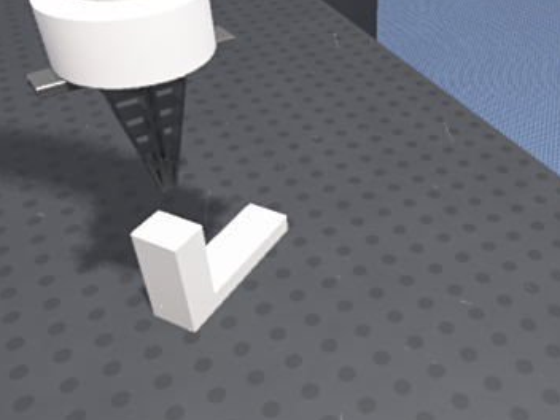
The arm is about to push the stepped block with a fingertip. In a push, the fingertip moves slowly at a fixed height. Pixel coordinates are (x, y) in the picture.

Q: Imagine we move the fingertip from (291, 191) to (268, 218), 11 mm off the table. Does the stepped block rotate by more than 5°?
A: No
